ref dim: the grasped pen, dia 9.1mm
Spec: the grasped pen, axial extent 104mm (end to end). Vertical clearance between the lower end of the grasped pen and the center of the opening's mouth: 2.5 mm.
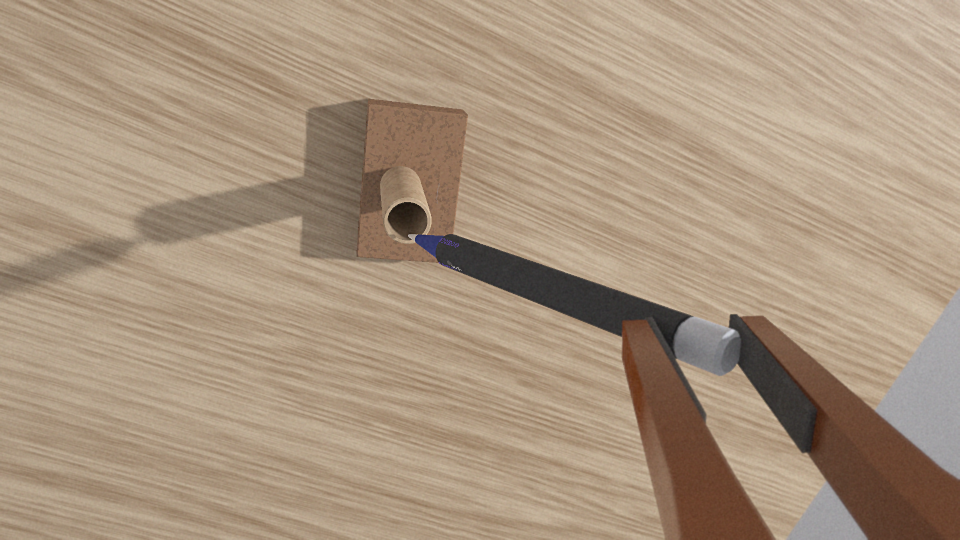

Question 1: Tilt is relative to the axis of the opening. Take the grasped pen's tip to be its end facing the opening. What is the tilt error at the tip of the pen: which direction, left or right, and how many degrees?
Left, 32°
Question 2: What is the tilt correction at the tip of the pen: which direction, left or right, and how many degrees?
Right, 32°
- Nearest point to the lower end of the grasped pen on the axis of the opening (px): (408, 223)
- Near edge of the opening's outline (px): (403, 202)
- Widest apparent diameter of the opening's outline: 40 px
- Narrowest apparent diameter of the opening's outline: 38 px
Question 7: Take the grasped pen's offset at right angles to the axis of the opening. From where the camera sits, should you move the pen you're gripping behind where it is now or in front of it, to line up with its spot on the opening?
In front
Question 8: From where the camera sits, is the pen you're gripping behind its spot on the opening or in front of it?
Behind
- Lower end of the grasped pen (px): (409, 235)
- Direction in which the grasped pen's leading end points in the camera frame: [-0.65, -0.25, 0.71]
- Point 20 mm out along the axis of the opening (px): (411, 242)
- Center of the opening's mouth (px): (407, 221)
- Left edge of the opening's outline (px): (387, 225)
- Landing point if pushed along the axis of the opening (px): (408, 232)
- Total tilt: 32 degrees
